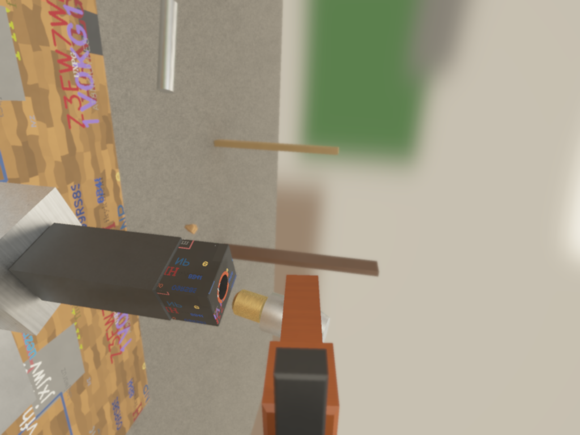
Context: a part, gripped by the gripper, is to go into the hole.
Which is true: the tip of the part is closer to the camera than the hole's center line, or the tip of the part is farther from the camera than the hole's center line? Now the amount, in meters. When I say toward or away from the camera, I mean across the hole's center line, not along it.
Closer, 0.007 m
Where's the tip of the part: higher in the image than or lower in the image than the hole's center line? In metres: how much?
Lower, 0.005 m
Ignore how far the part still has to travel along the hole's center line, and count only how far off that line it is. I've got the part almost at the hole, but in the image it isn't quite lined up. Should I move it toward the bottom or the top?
top
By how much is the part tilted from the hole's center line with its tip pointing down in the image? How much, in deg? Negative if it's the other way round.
-9
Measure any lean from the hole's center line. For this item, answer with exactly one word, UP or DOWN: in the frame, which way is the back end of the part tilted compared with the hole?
DOWN
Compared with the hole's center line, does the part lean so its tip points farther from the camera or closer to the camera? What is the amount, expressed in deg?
Farther, 7°
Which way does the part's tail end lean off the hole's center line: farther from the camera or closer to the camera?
Closer
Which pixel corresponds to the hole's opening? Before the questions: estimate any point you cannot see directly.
(223, 287)
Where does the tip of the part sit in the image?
(236, 300)
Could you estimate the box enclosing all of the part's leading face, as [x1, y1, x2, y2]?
[231, 292, 240, 309]
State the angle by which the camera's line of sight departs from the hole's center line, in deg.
72°
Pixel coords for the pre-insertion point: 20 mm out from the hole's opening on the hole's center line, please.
(268, 293)
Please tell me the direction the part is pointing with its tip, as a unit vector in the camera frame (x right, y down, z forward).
[-0.93, -0.22, 0.30]
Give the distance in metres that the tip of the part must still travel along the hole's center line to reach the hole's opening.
0.009 m
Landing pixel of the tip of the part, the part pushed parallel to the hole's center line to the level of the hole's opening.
(216, 297)
